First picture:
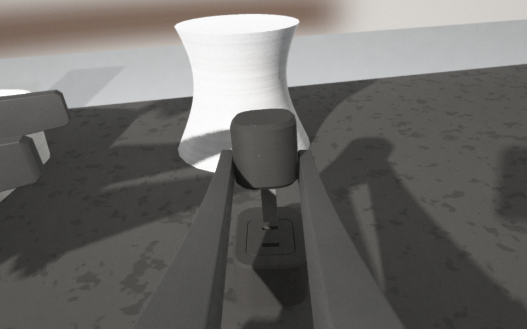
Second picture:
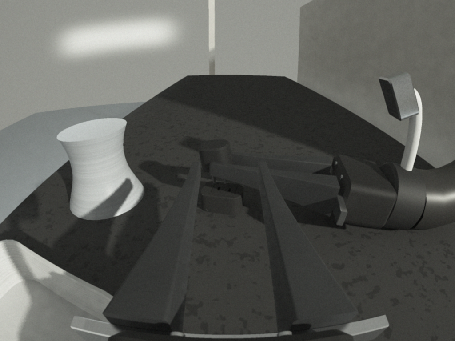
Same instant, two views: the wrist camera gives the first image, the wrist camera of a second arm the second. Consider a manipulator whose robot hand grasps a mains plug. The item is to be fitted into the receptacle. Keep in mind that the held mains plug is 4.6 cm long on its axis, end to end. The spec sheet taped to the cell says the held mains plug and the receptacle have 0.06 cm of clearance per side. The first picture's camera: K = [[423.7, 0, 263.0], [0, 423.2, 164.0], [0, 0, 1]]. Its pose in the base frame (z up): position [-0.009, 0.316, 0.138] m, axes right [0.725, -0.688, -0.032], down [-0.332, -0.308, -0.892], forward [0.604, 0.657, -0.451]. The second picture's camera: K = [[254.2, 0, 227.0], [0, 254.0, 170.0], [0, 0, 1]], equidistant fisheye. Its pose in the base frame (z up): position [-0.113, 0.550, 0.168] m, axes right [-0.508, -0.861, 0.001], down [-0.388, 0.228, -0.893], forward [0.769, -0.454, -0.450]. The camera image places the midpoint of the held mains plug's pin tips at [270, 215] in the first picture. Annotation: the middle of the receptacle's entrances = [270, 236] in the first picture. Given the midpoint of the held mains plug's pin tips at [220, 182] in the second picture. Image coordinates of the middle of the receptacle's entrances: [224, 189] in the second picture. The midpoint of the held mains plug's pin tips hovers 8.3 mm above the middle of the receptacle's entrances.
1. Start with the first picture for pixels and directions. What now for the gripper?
Swing the mains plug's tail end 3° right and 7° towards the camera, pivoting on its lower end. Move the mains plug 5 mm towards the camera. Then push it straight in.
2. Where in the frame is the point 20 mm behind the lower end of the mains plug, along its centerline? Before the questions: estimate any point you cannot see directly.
[267, 173]
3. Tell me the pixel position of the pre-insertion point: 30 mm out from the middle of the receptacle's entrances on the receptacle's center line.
[268, 177]
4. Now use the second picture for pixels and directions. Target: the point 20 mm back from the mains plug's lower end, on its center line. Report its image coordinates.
[217, 166]
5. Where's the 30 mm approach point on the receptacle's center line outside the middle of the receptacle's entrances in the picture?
[224, 165]
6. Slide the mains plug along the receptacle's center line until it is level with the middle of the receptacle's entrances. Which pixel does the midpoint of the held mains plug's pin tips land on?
[220, 188]
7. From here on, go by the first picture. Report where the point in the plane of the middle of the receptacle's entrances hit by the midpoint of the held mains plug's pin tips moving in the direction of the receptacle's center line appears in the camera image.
[270, 230]
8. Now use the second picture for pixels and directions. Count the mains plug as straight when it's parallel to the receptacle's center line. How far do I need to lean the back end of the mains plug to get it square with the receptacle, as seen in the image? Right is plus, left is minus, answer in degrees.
7°
